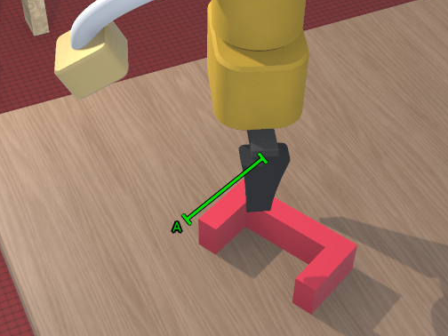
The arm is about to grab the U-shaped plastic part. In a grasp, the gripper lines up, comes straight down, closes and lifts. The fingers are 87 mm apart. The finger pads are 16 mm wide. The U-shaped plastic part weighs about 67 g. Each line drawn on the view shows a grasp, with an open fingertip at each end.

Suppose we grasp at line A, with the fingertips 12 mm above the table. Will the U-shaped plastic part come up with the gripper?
No.
